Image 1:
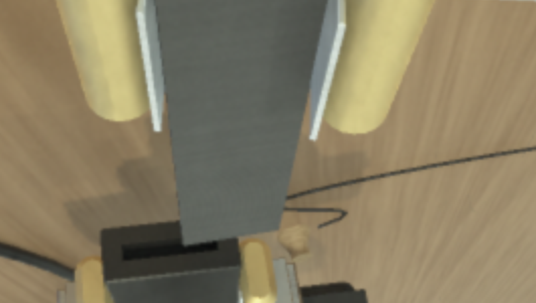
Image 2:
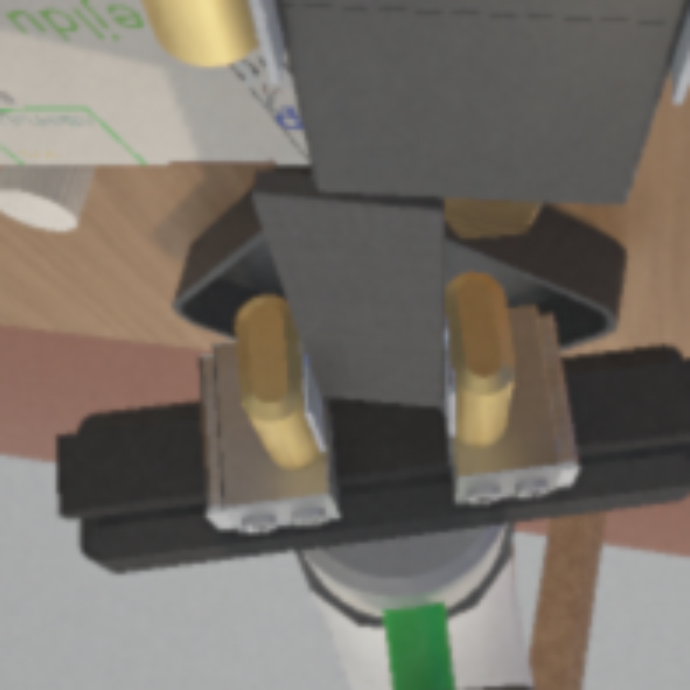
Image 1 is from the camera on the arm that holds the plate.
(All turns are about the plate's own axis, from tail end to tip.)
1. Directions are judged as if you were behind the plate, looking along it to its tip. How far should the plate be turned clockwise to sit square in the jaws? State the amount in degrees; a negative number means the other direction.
13.0

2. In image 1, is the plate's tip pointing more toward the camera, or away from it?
away

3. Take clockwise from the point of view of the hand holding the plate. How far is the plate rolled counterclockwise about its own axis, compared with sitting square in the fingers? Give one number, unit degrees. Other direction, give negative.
13.0

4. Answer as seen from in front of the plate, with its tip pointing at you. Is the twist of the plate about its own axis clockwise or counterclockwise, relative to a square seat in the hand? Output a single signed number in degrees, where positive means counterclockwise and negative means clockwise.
-13.0
